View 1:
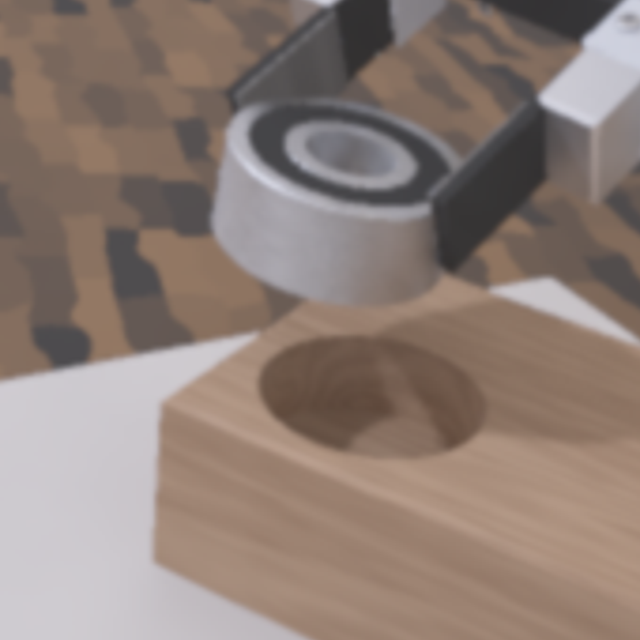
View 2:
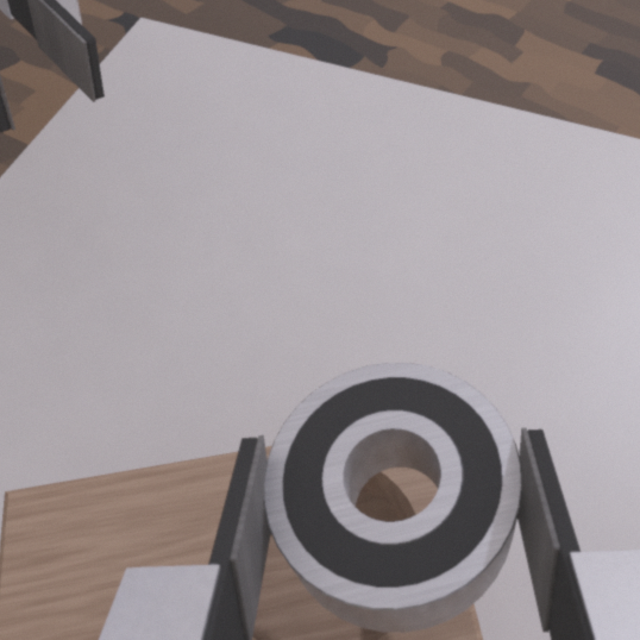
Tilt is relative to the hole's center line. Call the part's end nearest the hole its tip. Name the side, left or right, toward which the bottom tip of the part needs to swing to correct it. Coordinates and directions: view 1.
right
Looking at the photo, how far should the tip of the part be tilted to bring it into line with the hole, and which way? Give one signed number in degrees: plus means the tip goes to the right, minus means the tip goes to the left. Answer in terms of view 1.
6°
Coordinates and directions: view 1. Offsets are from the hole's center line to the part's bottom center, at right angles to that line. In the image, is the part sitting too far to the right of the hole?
No
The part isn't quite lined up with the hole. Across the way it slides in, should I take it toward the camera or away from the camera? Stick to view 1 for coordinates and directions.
toward
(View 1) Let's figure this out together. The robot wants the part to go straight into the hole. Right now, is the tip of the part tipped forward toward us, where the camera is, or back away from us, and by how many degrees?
Back away from us, 4 degrees.
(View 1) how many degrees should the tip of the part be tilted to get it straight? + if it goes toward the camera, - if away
+4°
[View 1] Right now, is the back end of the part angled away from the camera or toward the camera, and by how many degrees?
Toward the camera, 4 degrees
